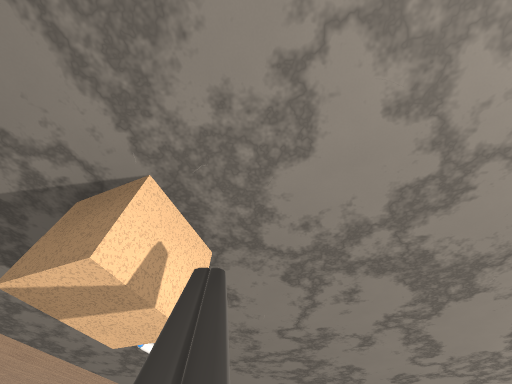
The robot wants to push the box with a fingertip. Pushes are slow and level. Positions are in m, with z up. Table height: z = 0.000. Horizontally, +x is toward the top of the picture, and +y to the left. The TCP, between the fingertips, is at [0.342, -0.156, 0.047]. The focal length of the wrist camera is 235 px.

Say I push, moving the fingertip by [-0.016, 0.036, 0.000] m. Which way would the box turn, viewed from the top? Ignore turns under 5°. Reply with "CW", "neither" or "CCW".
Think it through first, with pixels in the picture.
The push goes from [210, 272] to [142, 289].
In the picture, it goes mostly left.
The center of mass is at [130, 264]. Projected to the push's height, it's at [113, 295].
The push's line passes through the center of mass.
Pushing left, through the center of mass, slides it with almost no turn.
Answer: neither
